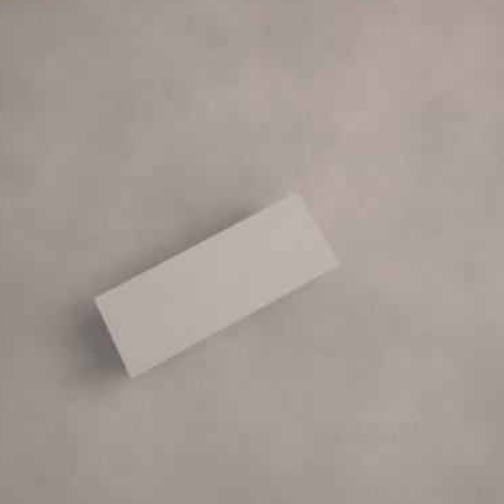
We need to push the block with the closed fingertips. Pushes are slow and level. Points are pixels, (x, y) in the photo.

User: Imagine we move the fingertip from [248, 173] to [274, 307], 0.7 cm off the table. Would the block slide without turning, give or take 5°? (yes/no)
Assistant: no
